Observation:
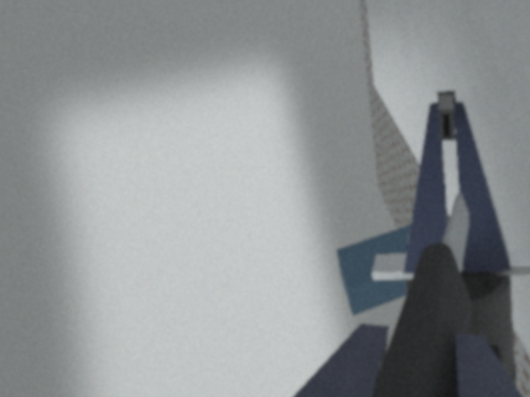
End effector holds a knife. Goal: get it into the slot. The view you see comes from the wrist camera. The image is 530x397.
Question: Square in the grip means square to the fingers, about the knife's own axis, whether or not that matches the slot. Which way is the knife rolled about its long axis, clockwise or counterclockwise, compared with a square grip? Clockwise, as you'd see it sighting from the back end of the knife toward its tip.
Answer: counterclockwise
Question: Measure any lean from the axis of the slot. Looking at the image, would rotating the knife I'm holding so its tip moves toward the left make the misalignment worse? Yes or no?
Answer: No
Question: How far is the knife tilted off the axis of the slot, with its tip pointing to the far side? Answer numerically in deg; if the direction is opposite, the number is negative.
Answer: 4.0
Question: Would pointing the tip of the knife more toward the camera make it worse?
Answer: No
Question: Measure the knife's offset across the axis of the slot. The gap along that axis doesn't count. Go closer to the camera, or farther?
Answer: Closer.
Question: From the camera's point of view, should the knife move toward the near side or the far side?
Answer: Toward the near side.
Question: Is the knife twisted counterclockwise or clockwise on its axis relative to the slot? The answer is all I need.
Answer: counterclockwise
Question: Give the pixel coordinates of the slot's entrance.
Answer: (446, 125)
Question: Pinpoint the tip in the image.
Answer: (463, 202)
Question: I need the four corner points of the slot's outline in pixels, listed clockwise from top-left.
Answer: (443, 114), (449, 113), (450, 136), (444, 136)
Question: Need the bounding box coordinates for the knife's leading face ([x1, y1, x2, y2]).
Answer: [458, 191, 468, 214]
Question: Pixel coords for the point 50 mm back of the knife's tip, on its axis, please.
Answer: (449, 267)
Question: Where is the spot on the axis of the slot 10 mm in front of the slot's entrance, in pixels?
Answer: (446, 131)
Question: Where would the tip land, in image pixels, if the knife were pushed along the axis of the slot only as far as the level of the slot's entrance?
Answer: (460, 146)
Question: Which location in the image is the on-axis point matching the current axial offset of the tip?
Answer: (445, 174)
